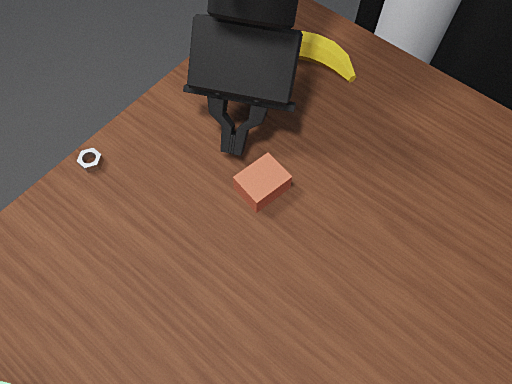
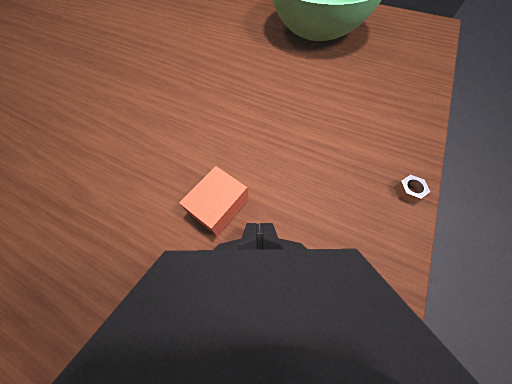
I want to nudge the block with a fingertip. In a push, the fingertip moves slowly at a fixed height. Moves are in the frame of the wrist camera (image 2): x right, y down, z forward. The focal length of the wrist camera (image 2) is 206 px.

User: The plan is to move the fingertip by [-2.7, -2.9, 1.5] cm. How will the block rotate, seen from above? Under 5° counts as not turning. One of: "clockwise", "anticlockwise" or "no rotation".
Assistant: anticlockwise

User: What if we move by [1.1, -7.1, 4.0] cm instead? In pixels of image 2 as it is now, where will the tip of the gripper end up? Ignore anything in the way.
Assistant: [270, 148]

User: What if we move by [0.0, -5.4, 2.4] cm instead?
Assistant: [259, 164]

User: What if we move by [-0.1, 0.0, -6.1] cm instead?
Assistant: [260, 259]
